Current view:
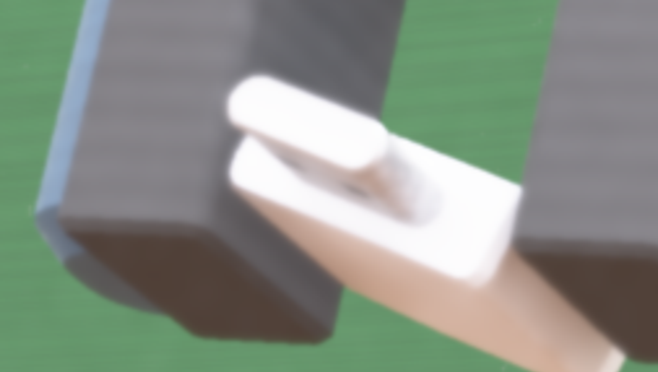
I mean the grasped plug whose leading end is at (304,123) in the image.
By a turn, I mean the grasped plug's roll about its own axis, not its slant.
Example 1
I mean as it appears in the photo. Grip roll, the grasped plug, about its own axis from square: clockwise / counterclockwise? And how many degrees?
clockwise, 18.3°
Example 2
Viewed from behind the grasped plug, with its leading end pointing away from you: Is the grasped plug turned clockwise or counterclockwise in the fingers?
counterclockwise
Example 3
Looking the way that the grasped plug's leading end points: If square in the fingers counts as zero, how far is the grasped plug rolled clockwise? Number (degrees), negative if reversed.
-18.3
